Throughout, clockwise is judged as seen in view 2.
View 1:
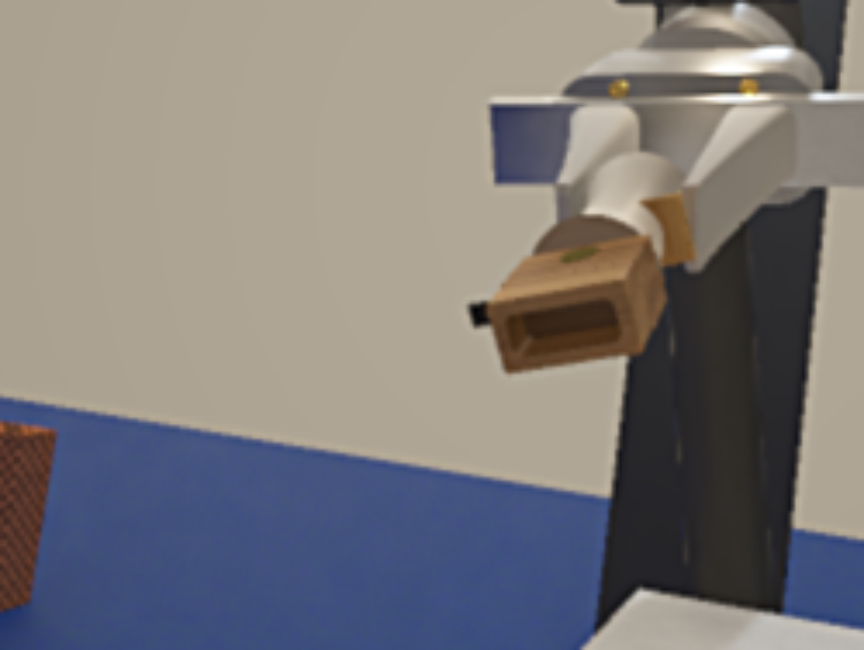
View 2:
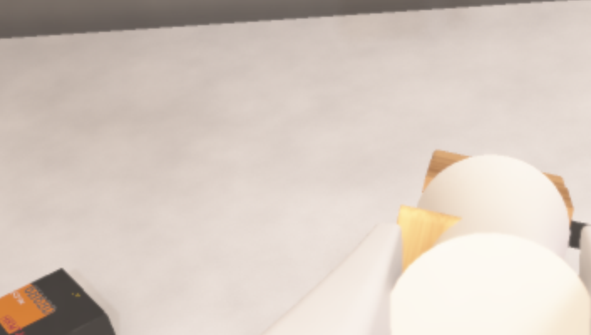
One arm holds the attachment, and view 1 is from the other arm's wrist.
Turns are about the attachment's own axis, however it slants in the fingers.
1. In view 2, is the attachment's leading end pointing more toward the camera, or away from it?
Away

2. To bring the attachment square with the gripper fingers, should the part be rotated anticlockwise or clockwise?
Anticlockwise

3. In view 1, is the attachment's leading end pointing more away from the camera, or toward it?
Toward
